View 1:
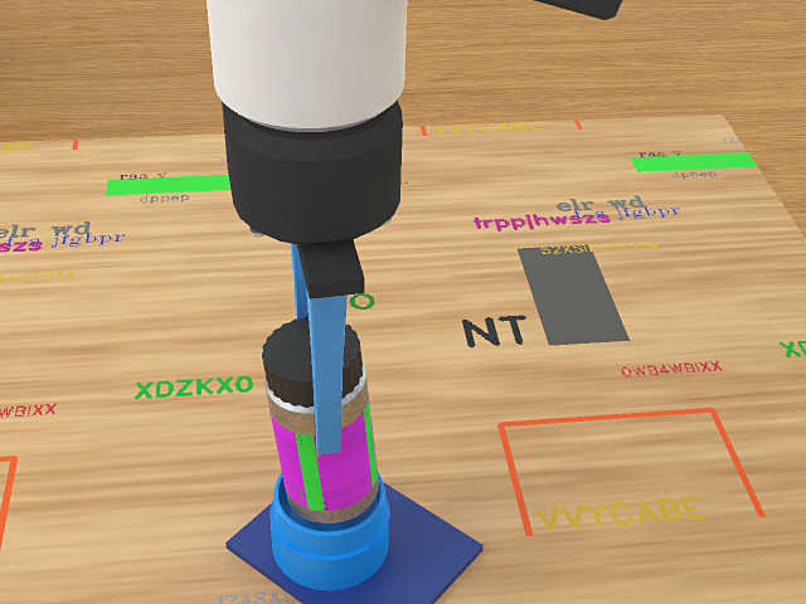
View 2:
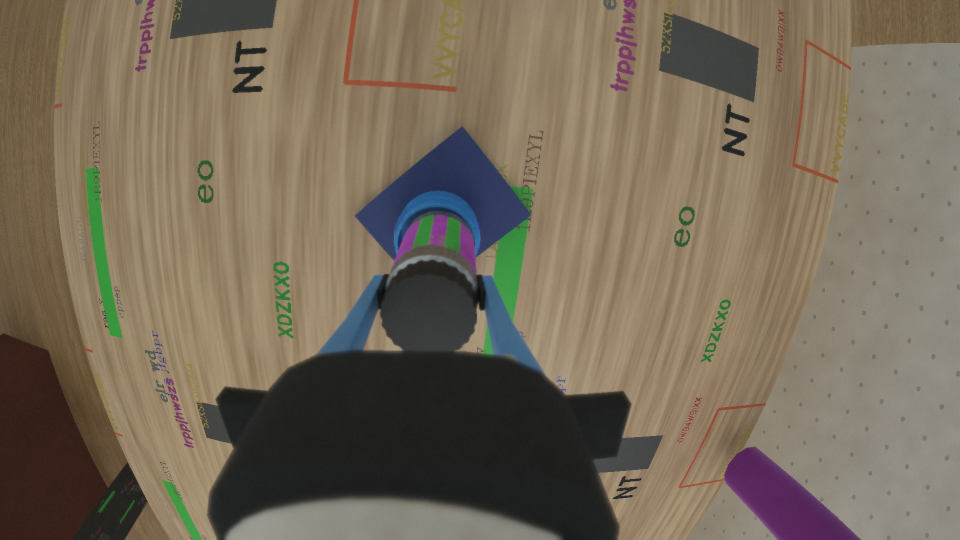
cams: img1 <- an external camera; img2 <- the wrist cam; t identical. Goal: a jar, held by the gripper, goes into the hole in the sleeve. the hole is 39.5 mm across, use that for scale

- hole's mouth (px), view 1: [329, 490]
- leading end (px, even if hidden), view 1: [333, 490]
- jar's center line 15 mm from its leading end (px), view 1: [329, 463]
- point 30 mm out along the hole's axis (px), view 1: [328, 436]
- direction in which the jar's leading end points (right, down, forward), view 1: [0.06, 0.77, 0.63]
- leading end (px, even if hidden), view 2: [439, 243]
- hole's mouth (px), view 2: [436, 244]
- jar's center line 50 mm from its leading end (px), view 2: [432, 287]
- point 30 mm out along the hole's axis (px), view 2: [433, 263]
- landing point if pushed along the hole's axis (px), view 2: [439, 242]
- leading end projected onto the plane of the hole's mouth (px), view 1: [333, 493]

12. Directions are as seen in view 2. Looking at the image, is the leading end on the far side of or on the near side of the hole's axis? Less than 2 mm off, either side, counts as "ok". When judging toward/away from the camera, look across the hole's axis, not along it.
ok

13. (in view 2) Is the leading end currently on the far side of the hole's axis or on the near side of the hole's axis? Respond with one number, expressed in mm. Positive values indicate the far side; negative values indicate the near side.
-1.4

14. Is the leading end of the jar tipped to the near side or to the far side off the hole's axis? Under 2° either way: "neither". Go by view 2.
near side

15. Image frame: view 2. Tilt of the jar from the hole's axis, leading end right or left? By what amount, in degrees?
right, 1°

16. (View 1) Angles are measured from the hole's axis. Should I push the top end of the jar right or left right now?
Right

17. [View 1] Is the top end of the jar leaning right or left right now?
Left
